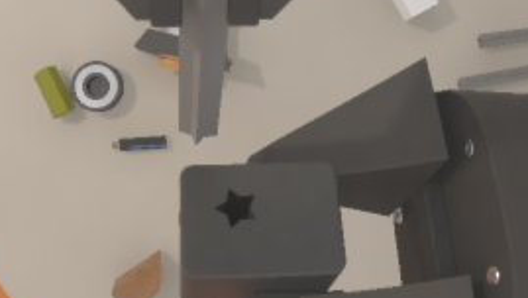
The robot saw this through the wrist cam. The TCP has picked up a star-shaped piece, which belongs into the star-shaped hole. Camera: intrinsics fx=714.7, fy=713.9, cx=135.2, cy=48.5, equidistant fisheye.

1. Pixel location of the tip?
(198, 128)

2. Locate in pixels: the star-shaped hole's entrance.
(237, 207)

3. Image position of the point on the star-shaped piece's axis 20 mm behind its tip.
(201, 82)

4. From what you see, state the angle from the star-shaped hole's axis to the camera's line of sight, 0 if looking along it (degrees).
22

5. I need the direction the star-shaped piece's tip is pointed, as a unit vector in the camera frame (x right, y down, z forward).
[0.05, 0.57, 0.82]

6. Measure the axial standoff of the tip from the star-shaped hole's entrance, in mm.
5.7

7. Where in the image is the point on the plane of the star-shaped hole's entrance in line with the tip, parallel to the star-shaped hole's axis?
(198, 139)

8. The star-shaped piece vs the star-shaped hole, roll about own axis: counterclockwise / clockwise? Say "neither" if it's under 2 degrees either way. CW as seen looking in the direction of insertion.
Counterclockwise

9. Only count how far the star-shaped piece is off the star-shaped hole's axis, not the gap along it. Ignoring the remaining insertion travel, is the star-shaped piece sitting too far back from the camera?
Yes.

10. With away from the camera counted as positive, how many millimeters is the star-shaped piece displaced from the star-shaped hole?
16.3 mm

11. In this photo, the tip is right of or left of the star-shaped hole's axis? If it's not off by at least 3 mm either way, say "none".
Left
